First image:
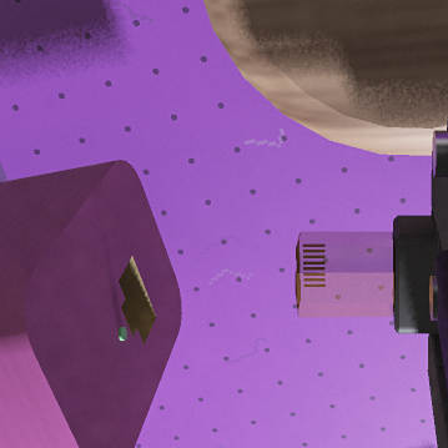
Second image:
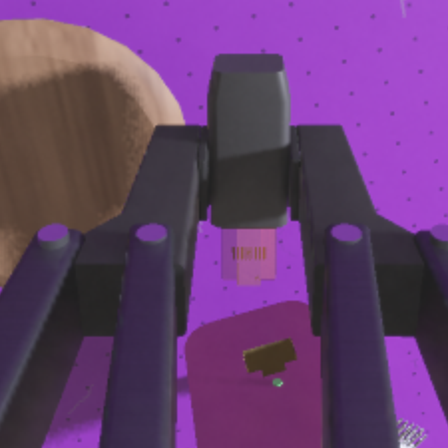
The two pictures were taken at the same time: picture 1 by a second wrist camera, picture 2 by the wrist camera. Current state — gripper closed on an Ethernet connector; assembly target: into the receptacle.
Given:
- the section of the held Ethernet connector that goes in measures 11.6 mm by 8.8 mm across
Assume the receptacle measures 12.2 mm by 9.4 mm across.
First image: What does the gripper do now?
Tilt the Ethernet connector's rear end 9.5° toward the top of the picture and 7.0° nearer to the camera, pivoting on its tip. Roll it 9.9° anticlockwise, as seen from its rear end. Then slide it straight in.
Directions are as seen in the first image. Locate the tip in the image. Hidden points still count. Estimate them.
(298, 273)
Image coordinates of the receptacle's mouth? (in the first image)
(138, 300)
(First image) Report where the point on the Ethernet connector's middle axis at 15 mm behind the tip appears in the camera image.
(394, 273)
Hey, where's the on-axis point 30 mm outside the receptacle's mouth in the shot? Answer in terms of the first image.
(321, 268)
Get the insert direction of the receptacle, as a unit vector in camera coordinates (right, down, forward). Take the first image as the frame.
[-0.98, 0.18, 0.08]
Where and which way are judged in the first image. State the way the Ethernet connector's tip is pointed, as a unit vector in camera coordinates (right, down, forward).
[-1.00, 0.00, -0.01]
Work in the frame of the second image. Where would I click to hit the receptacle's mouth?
(269, 355)
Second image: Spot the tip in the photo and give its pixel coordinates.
(248, 270)
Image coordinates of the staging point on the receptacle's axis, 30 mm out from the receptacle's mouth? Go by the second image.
(244, 257)
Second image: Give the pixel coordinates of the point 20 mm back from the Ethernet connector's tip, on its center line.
(248, 193)
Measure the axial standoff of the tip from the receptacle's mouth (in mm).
26.2
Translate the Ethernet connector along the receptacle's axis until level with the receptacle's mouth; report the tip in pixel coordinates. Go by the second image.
(270, 355)
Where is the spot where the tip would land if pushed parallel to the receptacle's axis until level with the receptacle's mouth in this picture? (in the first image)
(138, 301)
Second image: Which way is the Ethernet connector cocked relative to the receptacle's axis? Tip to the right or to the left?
left
